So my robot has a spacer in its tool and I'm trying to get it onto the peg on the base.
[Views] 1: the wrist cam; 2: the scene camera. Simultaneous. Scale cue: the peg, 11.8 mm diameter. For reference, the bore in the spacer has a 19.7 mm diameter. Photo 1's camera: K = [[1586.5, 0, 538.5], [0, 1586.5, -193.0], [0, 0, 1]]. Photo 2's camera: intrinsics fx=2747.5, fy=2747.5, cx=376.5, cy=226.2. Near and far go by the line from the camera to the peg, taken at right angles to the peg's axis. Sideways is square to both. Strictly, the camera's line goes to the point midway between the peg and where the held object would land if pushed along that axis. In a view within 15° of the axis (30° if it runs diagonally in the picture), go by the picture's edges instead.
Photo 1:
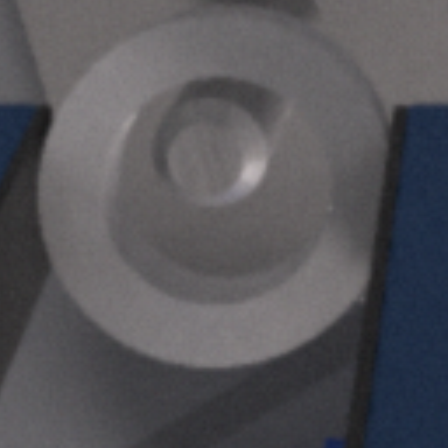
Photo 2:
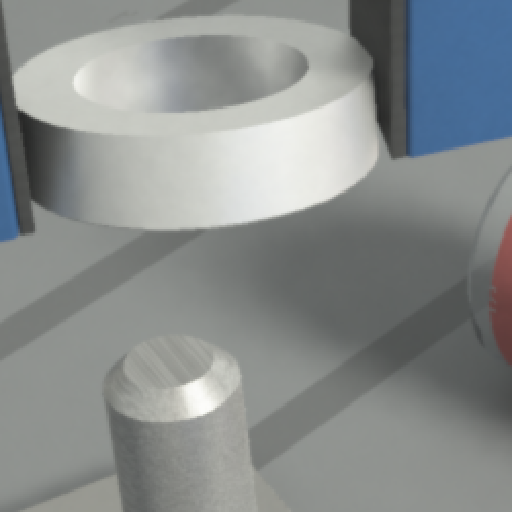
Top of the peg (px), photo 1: [205, 160]
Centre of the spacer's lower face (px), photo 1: [229, 169]
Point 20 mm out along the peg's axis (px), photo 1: [159, 250]
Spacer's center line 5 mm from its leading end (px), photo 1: [222, 182]
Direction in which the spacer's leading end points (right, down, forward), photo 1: [-0.07, 0.00, 1.00]
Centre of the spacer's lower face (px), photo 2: [199, 163]
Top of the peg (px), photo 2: [168, 361]
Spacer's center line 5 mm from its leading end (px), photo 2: [194, 108]
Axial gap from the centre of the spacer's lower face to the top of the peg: 15 mm
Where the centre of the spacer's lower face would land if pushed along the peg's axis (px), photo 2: [218, 312]
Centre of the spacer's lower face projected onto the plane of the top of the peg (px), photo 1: [258, 108]
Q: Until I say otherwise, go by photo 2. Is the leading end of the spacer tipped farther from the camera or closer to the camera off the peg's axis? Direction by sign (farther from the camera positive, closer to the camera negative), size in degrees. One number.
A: -11
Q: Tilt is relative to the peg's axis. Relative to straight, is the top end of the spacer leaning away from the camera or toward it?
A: It leans 11 degrees away from the camera.
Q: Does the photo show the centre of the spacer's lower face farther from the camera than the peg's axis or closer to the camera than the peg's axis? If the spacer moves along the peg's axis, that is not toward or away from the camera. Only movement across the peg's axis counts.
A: Farther
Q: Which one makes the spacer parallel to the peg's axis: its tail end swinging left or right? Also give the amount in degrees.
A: Left, 2 deg
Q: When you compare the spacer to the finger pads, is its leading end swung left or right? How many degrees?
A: Left, 4 deg
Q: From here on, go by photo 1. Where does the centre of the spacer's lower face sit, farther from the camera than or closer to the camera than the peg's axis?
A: Closer
